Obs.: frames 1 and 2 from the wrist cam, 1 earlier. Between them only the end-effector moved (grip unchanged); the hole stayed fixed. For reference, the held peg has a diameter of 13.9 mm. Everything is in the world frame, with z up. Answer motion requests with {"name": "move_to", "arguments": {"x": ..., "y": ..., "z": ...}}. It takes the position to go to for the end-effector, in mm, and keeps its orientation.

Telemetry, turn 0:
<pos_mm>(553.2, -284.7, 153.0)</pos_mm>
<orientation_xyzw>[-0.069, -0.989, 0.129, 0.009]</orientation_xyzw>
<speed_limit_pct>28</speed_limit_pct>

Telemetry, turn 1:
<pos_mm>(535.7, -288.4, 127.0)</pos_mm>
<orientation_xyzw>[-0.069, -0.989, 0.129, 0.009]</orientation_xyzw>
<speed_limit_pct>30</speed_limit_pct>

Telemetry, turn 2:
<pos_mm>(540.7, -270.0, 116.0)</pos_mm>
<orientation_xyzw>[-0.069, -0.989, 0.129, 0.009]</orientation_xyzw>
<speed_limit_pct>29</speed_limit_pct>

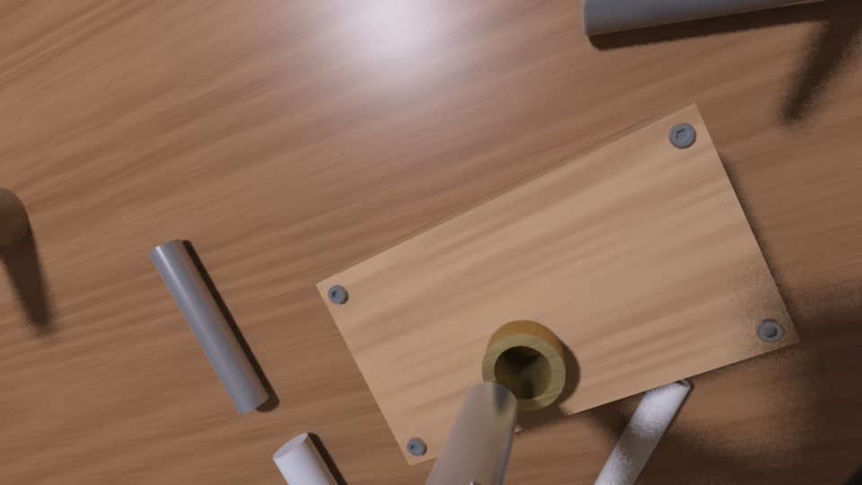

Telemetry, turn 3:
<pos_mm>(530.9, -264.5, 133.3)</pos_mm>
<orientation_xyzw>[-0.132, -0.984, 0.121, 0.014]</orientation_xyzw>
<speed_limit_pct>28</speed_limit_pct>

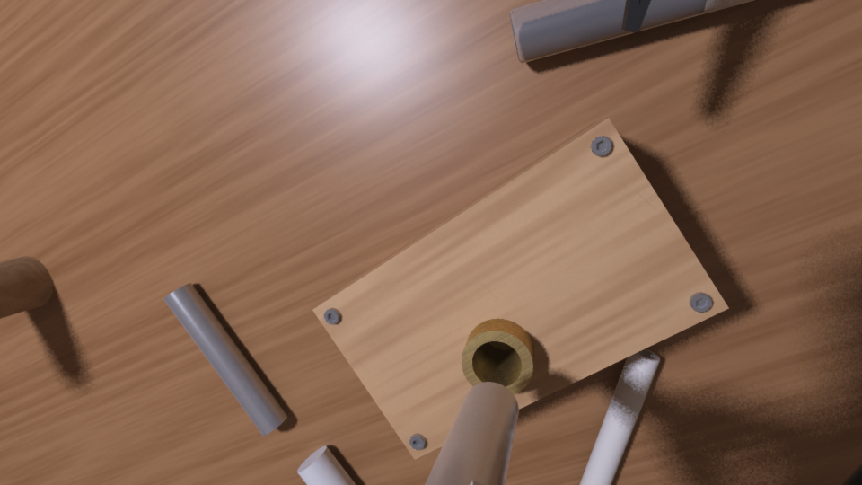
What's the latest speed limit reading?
28%
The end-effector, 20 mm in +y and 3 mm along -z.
{"name": "move_to", "arguments": {"x": 530.9, "y": -244.5, "z": 130.3}}
